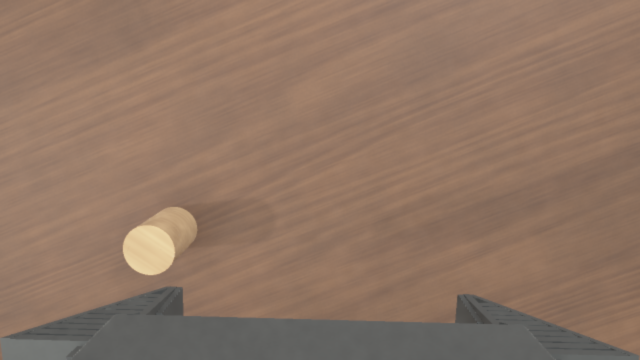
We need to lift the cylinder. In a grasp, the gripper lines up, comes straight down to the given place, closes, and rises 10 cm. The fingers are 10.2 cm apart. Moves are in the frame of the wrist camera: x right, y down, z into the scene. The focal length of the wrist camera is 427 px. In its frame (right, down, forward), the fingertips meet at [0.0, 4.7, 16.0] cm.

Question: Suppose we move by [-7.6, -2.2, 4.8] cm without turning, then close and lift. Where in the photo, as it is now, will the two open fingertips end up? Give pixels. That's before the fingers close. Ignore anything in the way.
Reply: [59, 227] and [268, 233]

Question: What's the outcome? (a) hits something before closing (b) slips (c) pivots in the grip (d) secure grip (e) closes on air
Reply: d

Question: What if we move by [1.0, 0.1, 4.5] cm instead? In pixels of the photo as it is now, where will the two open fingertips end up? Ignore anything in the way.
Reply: [233, 276] and [446, 282]

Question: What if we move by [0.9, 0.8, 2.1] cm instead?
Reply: [221, 307] and [462, 313]

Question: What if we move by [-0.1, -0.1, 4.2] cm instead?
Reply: [209, 273] and [425, 279]

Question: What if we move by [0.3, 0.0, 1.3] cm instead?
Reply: [201, 292] and [453, 299]

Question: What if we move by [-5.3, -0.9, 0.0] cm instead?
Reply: [42, 277] and [314, 285]

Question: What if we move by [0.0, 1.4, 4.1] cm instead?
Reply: [211, 307] and [427, 313]

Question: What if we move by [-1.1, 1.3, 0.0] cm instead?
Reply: [153, 336] and [425, 343]
